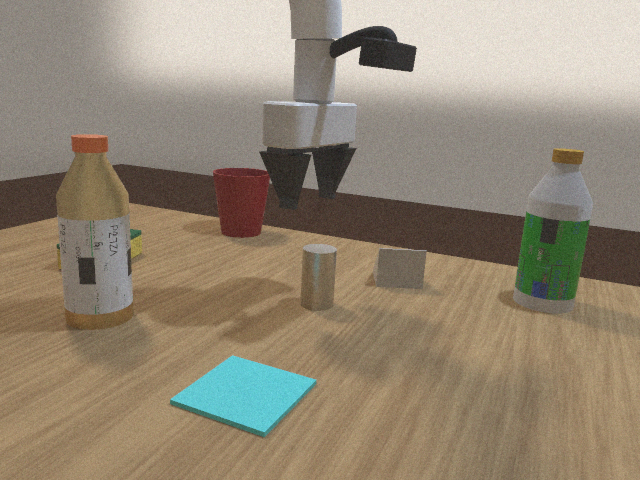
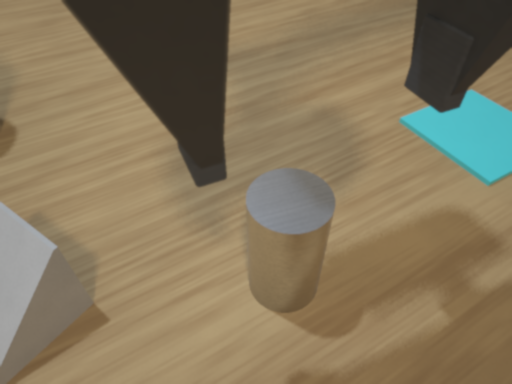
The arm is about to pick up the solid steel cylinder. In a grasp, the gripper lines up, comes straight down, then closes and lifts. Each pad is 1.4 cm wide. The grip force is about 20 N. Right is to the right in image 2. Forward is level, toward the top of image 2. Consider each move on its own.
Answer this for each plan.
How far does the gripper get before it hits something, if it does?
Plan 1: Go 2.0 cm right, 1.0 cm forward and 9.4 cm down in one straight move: About 7.1 cm
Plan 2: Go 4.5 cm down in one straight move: All the way
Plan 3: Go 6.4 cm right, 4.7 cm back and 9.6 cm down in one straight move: All the way
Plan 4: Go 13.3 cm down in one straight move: About 10.1 cm
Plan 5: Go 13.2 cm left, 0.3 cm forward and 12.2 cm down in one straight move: About 6.9 cm
